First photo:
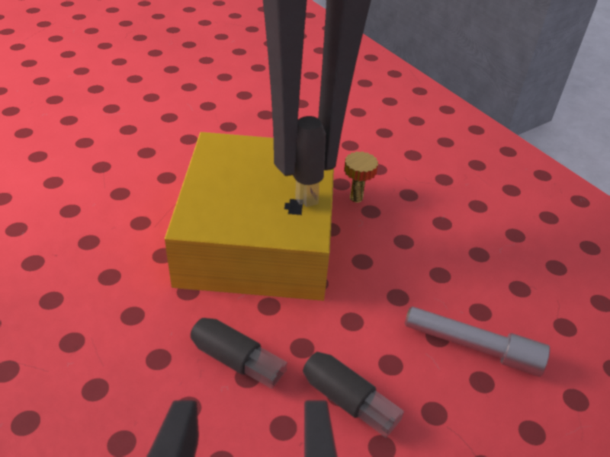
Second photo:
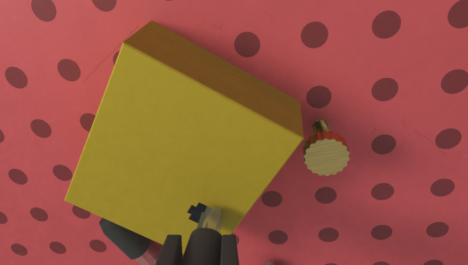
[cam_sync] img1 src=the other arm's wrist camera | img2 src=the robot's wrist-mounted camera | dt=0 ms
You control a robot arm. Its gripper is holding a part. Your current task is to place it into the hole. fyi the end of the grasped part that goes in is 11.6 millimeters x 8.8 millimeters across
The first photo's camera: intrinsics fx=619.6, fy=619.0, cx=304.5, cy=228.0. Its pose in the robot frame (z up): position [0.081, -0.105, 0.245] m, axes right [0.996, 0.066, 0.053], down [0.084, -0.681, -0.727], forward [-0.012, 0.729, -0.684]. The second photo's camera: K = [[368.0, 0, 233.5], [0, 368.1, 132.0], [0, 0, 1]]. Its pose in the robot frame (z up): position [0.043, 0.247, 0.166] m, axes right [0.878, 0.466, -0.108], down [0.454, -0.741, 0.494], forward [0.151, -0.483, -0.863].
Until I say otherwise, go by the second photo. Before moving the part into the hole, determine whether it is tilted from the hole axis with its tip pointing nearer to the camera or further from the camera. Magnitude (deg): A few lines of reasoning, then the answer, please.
Tip at (214, 216)
20 mm back along its center line: (205, 249)
If it were straight, that would be at (206, 250)
The difference has a component of 0.2 px nearer to the camera
At about 1.7 px/mm, that's 0.2 / 1.7 = 0.1 mm
Its rear end leans asin(0.1 / 20) = 0° that way
=> 0°

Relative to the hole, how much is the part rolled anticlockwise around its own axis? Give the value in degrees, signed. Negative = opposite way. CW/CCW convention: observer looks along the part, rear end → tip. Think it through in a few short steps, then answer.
Across its tip, its midline runs from (204, 215) to (223, 217)
Matched to the hole, that would run from (205, 212) to (222, 221)
So it's rolled about 29° anticlockwise
=> 29

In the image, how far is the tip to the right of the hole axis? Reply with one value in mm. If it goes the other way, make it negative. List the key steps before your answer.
Tip at (214, 216), hole at (200, 213)
Gap along the axis ≈ 2.3 mm
Pushed straight in, it lands at (215, 213)
Its miss has a component of 14.1 px to the right
Scale that way ≈ 2.16 px/mm
Offset = 14.1 / 2.16 = 6.5 mm
=> 6.5

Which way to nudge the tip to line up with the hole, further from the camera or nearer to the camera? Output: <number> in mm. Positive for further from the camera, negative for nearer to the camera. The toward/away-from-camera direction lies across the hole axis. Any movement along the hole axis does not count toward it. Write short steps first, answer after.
The second photo: tip at (214, 216), hole at (200, 213)
The first photo: tip at (307, 199), hole at (295, 206)
Let g be the gap along the axis, d the offset away from the second photo's camera, and s the offset to the right in the second photo
s ≈ 6.5 mm
In the second photo it looks -0.3 mm out along the axis: 0.69 g + 0.72 d - 0.02 s = -0.3
In the first photo it looks 4.3 mm out along the axis: 0.75 g - 0.64 d + 0.15 s = 4.3
Solving: g = 2.3 mm, d = -2.5 mm
=> 2.5

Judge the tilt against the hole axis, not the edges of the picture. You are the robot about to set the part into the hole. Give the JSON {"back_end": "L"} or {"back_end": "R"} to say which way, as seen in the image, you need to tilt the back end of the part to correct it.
{"back_end": "R"}
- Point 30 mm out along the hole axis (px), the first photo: (298, 158)
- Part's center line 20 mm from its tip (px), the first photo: (308, 167)
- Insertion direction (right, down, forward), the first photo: [-0.05, 0.73, 0.68]
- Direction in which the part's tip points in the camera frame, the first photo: [-0.01, 0.73, 0.69]
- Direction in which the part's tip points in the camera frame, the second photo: [0.14, -0.48, 0.87]
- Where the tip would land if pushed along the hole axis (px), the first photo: (307, 202)

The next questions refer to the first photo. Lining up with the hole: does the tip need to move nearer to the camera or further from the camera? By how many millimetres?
4.0 mm nearer

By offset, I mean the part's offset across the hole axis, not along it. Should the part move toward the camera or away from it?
toward

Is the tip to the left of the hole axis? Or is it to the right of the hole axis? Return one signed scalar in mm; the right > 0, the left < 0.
5.7
